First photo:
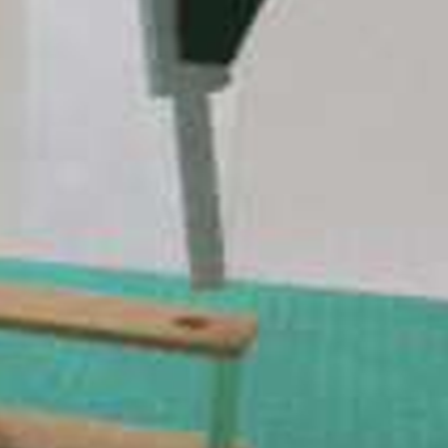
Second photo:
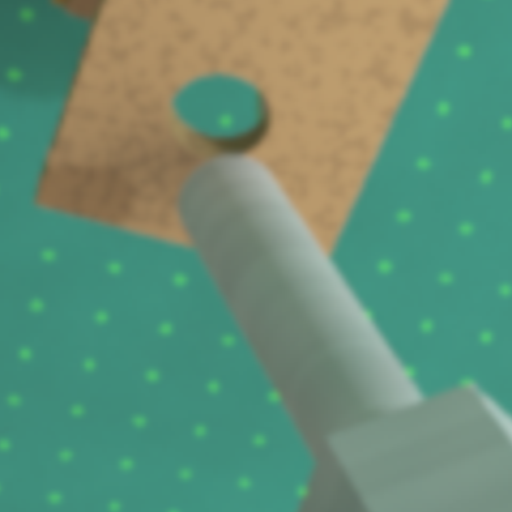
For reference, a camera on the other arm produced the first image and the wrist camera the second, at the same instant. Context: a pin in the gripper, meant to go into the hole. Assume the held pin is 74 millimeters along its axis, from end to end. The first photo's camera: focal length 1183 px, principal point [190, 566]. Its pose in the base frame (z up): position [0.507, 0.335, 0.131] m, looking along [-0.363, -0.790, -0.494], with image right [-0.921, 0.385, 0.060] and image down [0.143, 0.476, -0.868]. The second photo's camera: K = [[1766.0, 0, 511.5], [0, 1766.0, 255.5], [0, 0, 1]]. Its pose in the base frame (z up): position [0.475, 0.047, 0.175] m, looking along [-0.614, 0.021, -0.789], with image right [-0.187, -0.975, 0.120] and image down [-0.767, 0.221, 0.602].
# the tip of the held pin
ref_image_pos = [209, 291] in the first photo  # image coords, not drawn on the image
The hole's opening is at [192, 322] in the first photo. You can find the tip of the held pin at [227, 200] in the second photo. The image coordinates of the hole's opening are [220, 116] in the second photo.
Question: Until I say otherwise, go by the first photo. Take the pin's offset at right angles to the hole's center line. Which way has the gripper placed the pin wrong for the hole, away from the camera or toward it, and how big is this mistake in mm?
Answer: Away from the camera, 1 mm.
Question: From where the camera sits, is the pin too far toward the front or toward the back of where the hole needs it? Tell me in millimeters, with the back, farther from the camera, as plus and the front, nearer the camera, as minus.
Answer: +1 mm
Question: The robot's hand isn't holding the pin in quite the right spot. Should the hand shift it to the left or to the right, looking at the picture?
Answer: It should shift it to the left.
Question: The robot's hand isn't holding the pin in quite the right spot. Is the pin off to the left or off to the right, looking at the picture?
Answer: It's off to the right.
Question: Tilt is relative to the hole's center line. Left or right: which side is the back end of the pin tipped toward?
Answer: Left
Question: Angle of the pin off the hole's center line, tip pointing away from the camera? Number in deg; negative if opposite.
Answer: -15
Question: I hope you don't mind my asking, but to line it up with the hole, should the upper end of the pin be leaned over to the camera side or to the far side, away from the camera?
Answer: Camera side
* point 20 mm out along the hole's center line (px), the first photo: [197, 242]
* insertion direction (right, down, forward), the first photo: [-0.06, 0.87, 0.49]
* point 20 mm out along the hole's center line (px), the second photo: [217, 248]
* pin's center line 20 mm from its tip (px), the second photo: [296, 312]
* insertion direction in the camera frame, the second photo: [-0.12, -0.60, 0.79]
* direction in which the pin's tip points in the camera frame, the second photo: [-0.40, -0.47, 0.78]
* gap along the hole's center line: 8 mm
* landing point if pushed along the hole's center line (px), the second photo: [227, 151]
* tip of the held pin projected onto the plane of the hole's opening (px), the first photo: [207, 322]
